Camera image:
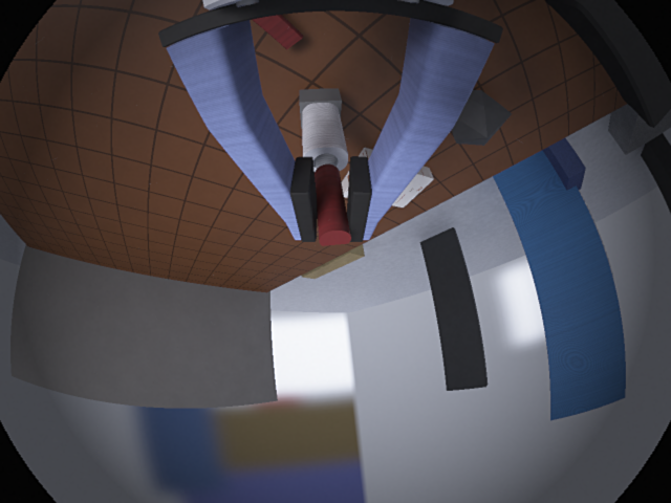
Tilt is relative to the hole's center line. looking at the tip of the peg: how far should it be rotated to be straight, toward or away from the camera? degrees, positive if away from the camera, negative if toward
-9°
